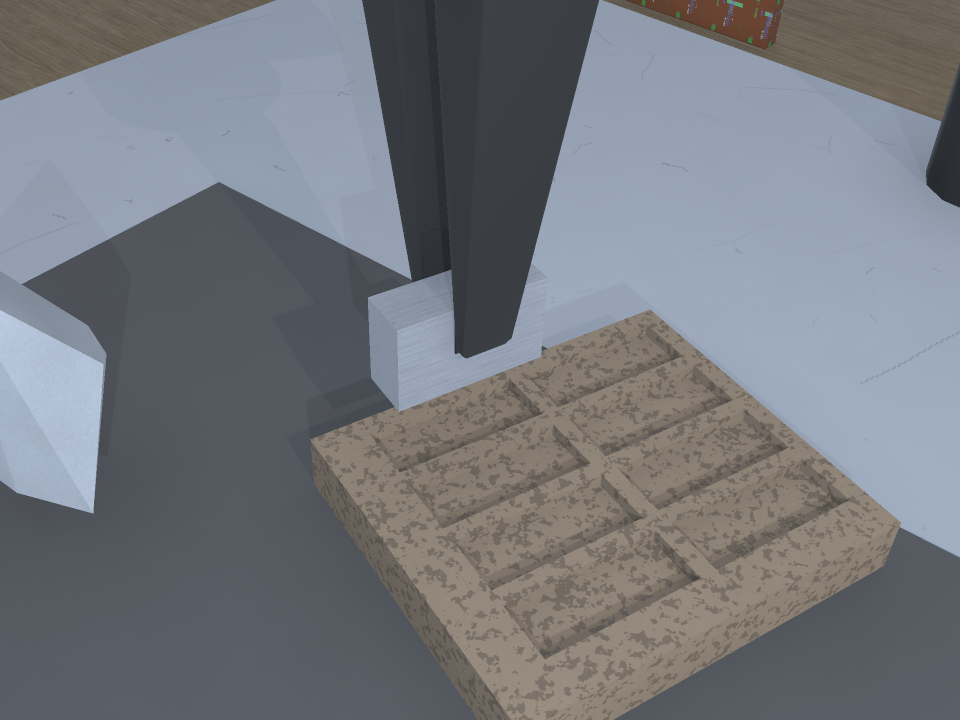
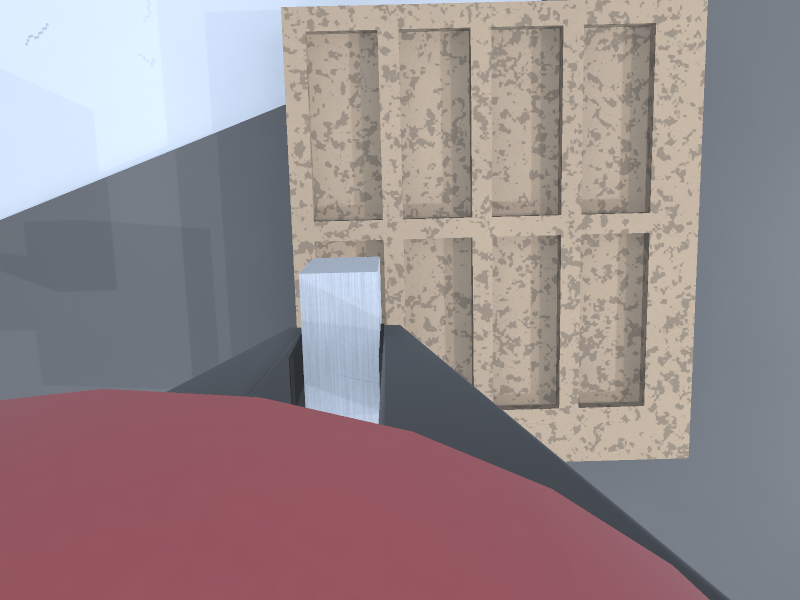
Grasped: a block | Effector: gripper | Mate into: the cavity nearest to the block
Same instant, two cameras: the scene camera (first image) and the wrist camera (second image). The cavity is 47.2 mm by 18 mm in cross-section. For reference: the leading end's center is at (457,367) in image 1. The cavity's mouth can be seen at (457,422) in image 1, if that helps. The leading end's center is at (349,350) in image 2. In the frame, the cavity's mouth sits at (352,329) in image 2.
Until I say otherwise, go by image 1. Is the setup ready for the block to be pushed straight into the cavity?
Yes. It's lined up and straight, so slide it straight in.
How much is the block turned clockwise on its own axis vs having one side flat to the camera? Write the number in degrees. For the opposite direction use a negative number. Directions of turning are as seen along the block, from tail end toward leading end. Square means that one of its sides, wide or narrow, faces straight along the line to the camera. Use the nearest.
-31.9
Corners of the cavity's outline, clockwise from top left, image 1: (368,432), (509,378), (543,413), (399,472)
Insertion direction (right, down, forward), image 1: [-0.03, 0.77, 0.64]
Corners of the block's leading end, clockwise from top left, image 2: (313,258), (379,256), (385,439), (321,441)
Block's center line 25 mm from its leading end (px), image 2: (343,379)
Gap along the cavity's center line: 22 mm
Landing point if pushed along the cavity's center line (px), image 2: (354,332)
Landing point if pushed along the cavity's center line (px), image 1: (455,424)
